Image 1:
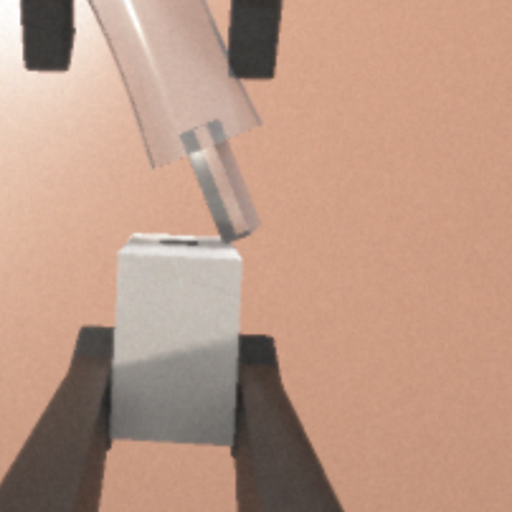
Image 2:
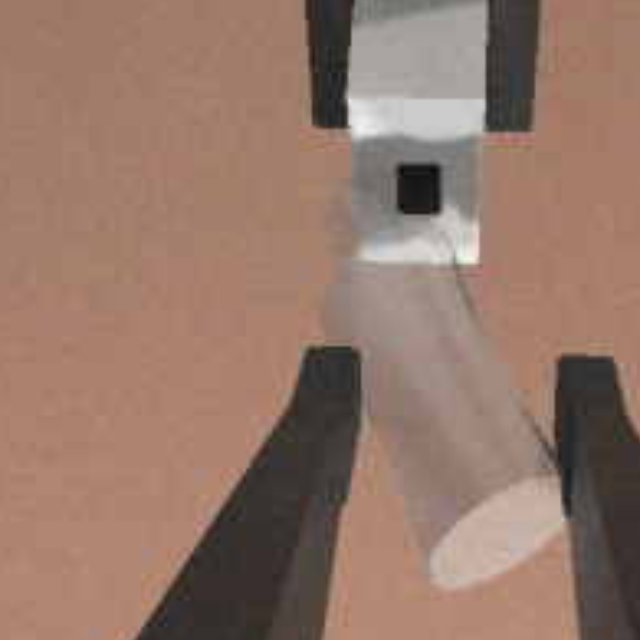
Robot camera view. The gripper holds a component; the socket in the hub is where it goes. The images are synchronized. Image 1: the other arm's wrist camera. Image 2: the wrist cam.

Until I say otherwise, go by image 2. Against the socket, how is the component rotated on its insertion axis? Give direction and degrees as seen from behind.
Clockwise 14°
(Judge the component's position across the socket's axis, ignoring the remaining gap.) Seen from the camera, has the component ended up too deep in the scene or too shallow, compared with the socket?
Too deep
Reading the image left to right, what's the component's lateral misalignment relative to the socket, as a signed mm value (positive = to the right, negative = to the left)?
-8.6 mm
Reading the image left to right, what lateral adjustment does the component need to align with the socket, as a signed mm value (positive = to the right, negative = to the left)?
+8.6 mm
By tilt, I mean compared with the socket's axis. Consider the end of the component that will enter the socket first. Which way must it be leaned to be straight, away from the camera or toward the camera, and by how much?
Toward the camera, 2°
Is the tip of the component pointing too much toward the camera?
No
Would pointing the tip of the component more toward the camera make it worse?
No
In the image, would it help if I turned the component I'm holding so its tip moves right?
Yes
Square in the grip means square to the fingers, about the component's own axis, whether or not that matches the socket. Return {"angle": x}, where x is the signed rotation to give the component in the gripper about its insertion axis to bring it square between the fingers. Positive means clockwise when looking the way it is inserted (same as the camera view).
{"angle": -14}
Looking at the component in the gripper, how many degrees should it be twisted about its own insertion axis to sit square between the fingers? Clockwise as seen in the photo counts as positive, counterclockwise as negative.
-14°
